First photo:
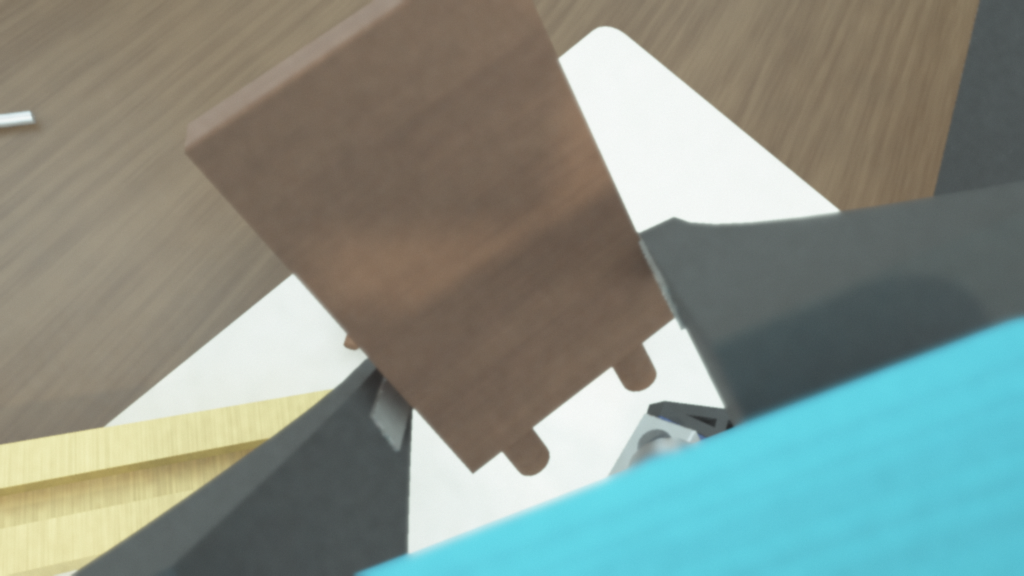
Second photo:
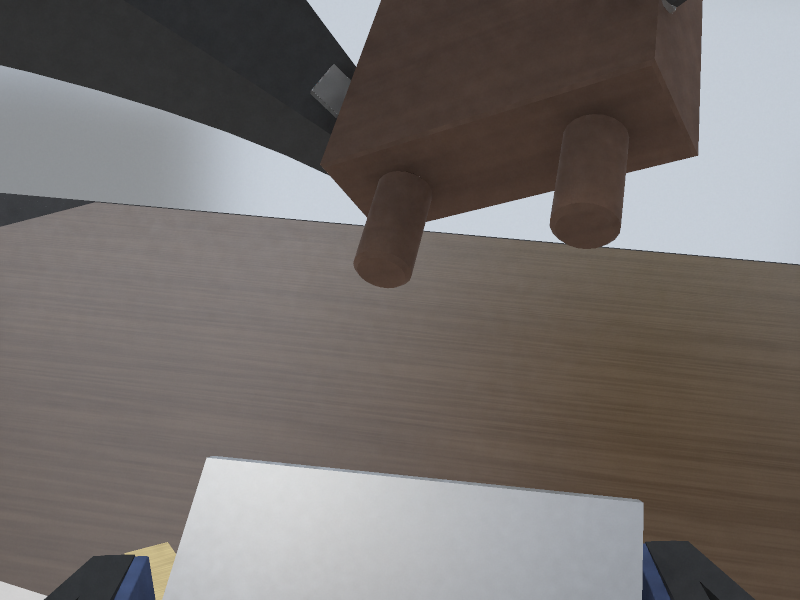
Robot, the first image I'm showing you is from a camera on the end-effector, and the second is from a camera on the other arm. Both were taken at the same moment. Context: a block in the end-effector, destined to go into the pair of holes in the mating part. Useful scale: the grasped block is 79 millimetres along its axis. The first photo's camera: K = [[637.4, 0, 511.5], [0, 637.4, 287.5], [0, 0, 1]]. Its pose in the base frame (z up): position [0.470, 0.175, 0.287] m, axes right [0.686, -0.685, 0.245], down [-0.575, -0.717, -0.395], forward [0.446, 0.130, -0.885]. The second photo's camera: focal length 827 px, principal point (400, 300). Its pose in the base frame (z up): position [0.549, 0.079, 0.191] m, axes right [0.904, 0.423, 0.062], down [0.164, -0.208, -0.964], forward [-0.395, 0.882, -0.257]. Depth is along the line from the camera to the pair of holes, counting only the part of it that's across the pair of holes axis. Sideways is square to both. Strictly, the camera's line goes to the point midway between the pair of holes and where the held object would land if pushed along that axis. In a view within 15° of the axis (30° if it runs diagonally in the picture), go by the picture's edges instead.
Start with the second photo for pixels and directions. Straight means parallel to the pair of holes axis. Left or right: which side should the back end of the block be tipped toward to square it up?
Left
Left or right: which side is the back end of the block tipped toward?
Right
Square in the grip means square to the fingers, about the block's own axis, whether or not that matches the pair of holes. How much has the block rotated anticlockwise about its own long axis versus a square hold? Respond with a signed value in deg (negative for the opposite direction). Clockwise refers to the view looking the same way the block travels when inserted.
21
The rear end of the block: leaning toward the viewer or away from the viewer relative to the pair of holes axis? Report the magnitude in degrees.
Away, 2 degrees
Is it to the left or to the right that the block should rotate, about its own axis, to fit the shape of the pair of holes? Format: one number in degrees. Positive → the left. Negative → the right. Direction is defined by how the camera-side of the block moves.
-23
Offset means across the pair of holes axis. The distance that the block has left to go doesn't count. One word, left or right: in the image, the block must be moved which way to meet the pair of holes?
left
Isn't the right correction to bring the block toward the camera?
No
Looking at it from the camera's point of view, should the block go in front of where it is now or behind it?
behind
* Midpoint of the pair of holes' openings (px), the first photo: (627, 493)
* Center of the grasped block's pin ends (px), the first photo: (587, 419)
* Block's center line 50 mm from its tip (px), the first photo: (456, 218)
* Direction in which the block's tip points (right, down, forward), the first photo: [0.45, 0.70, 0.55]
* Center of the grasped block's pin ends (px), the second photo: (474, 253)
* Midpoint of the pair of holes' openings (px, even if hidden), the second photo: (423, 501)
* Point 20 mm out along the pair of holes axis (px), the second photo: (452, 320)
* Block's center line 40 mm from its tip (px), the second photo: (524, 23)
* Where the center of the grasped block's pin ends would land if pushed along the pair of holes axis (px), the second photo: (437, 497)
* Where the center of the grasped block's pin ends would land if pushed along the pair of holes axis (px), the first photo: (636, 490)
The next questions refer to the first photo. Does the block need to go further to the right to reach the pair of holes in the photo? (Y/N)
N
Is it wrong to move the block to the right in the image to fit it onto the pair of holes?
Yes
